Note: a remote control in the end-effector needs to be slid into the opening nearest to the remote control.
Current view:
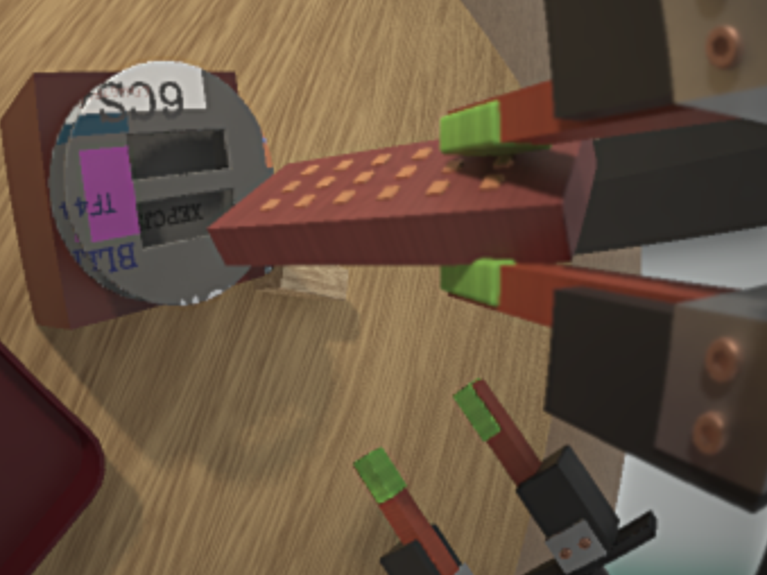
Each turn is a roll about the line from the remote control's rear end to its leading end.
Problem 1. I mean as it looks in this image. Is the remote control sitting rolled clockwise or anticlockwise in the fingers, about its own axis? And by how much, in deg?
30° anticlockwise
